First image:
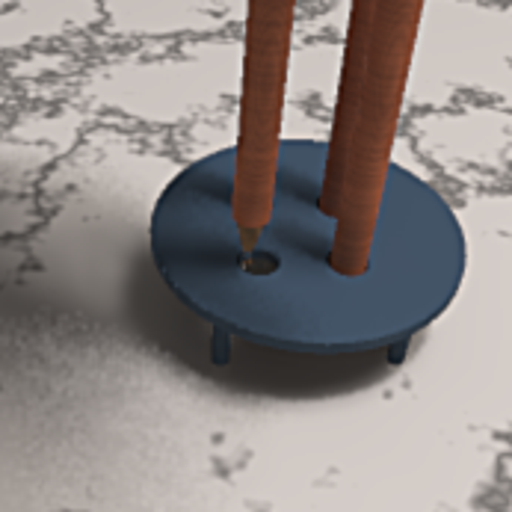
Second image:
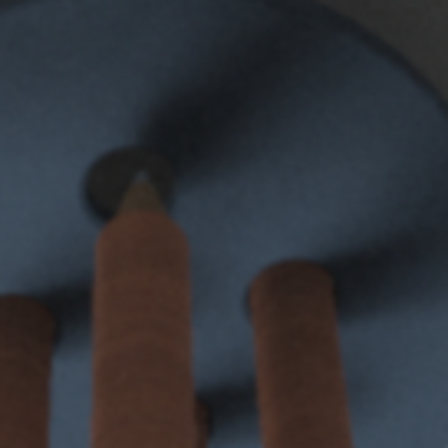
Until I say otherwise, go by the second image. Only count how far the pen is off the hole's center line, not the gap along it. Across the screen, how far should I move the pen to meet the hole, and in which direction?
1 mm to the left
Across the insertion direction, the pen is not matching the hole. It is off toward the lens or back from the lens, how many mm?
Toward the lens, 3 mm.
